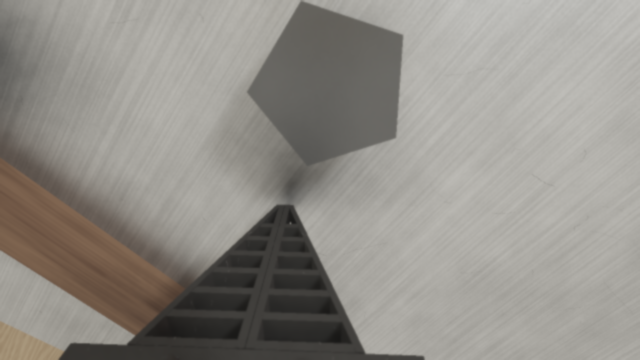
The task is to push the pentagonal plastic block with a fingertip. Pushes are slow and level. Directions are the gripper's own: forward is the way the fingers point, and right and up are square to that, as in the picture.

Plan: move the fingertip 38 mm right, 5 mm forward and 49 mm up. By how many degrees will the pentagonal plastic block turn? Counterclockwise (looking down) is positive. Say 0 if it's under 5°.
21

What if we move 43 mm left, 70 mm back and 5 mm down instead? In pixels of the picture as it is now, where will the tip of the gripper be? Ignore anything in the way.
[113, 353]

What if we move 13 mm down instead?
[286, 233]
